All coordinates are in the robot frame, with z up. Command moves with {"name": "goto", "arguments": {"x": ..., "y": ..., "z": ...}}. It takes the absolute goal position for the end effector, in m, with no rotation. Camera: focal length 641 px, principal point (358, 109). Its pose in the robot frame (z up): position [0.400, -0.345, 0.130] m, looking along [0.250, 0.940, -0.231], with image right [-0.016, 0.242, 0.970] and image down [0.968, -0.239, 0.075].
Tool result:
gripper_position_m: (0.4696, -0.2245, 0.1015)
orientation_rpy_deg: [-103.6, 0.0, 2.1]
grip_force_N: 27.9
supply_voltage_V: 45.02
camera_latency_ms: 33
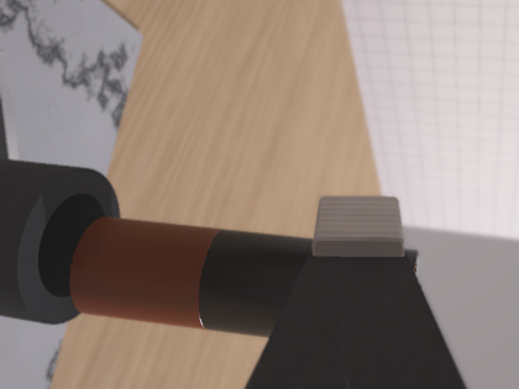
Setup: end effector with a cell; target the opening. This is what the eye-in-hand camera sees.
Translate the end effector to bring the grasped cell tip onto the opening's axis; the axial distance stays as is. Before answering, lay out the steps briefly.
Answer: Now at (0.4696, -0.2245, 0.1015)
Move by (-0.0060, -0.0033, 0.0000)
x: 0.4696 - 0.0060 = 0.4636
y: -0.2245 - 0.0033 = -0.2278
z: 0.1015 + 0.0000 = 0.1015
Answer: {"name": "goto", "arguments": {"x": 0.4636, "y": -0.2278, "z": 0.1015}}
